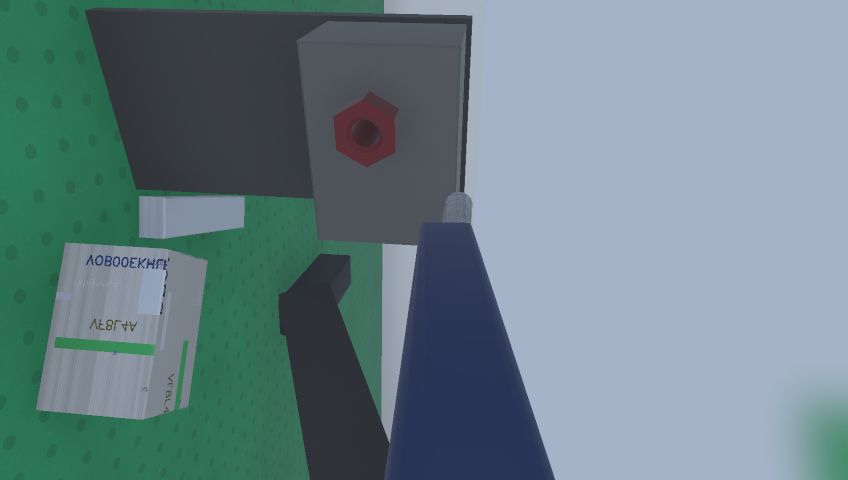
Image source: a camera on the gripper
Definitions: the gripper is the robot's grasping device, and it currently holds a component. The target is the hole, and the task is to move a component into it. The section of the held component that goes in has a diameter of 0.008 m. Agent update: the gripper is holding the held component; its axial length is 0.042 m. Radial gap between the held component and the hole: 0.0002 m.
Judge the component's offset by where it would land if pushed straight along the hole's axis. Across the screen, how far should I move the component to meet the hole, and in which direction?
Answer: 31.9 mm to the left
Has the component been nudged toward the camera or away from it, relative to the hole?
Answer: Away from it
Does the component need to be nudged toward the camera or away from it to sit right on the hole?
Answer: Toward it
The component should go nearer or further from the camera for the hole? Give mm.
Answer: Nearer, 6.9 mm.
